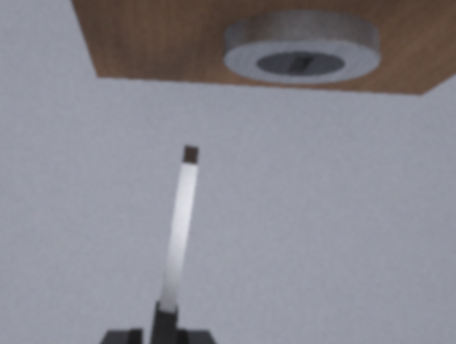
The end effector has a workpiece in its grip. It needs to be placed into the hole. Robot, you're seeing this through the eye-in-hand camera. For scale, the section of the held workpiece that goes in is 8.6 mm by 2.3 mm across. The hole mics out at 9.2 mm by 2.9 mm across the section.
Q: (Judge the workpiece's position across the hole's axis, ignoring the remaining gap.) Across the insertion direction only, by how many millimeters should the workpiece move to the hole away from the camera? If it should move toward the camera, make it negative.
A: +6 mm
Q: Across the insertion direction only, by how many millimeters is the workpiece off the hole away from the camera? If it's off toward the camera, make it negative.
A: -6 mm
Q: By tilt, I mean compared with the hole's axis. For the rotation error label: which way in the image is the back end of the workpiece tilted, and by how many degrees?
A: Left, 7°
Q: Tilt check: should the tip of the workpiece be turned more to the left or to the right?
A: left
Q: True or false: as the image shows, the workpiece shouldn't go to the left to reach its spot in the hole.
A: True
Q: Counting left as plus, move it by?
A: -17 mm
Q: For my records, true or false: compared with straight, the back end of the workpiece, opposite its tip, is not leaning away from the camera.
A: False
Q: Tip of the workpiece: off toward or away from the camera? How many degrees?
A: Toward, 4°
